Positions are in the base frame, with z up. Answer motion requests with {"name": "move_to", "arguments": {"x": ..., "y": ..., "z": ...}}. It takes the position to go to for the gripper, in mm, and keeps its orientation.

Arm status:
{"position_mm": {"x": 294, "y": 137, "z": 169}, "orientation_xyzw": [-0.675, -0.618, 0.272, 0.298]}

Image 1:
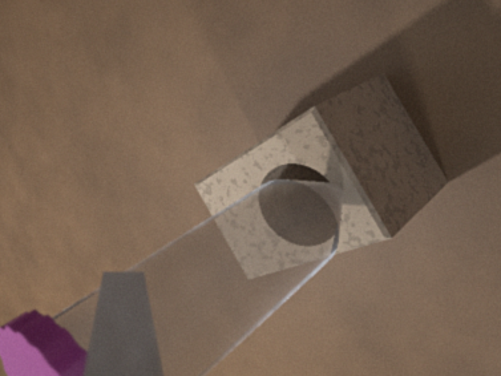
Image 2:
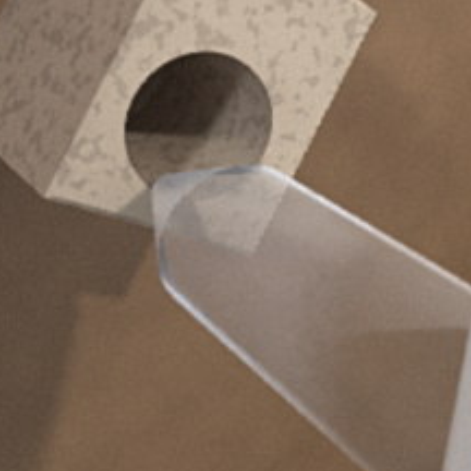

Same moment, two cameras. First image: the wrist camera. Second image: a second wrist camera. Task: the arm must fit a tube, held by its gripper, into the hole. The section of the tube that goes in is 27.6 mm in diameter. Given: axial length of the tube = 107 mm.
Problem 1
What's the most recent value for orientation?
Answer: [-0.675, -0.618, 0.272, 0.298]
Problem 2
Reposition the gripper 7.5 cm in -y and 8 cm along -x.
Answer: {"name": "move_to", "arguments": {"x": 214, "y": 62, "z": 169}}
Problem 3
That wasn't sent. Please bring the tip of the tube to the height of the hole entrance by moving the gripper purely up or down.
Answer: {"name": "move_to", "arguments": {"x": 294, "y": 137, "z": 169}}
